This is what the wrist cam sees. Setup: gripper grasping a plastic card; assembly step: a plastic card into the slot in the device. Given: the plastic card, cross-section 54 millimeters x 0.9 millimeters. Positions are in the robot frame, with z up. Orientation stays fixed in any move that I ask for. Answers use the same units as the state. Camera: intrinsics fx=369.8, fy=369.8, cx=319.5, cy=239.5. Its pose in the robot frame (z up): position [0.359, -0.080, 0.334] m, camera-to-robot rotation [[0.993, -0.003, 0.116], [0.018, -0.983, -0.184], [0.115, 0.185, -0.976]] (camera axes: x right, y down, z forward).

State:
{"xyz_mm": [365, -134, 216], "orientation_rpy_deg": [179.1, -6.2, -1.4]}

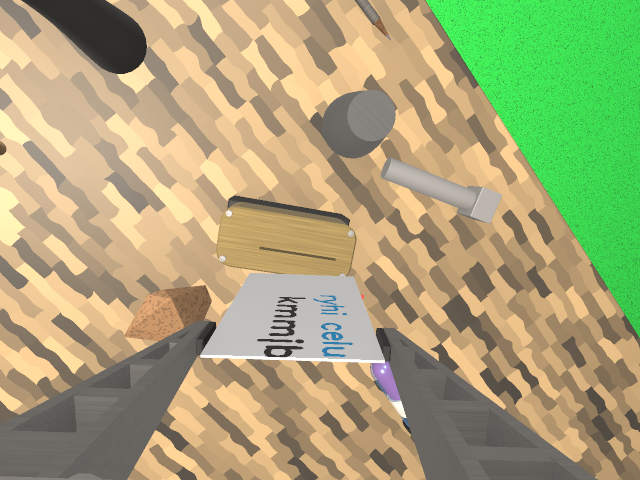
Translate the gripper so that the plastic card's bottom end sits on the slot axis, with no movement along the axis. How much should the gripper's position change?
[2, -4, 0]
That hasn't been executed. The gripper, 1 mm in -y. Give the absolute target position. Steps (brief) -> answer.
Now at [365, -134, 216]
Move by [0, -1, 0]
x: 365 + 0 = 365
y: -134 - 1 = -135
z: 216 + 0 = 216
=> [365, -135, 216]
